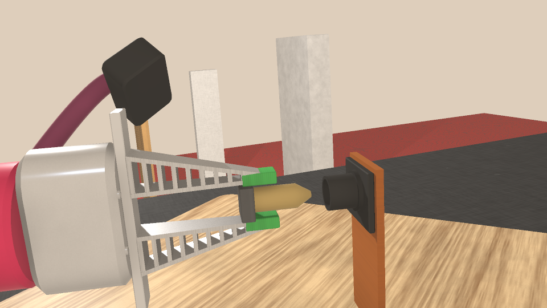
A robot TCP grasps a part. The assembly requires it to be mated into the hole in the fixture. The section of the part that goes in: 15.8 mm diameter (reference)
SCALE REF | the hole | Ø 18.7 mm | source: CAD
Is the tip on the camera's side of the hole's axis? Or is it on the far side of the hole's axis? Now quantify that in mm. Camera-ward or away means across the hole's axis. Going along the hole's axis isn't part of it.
Unclear from this view: somewhere between 4.0 mm to the camera's side and 8.0 mm to the far side. A closer look or another angle would help.
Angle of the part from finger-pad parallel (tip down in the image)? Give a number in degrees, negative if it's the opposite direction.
0
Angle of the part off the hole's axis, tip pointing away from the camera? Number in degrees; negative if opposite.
0
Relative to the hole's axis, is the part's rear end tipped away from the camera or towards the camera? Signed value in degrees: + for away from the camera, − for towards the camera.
0
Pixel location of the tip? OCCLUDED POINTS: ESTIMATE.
[310, 193]
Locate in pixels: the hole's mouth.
[326, 193]
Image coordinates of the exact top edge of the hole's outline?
[324, 178]
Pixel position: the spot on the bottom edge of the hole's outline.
[327, 207]
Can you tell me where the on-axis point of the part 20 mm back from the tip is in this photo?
[279, 197]
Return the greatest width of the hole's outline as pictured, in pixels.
29 px
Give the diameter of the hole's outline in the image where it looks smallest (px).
7 px
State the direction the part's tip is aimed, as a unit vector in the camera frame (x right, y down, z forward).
[0.99, -0.09, 0.13]
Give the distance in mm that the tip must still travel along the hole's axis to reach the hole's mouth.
10.3 mm
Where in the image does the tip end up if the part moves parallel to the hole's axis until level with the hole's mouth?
[326, 192]
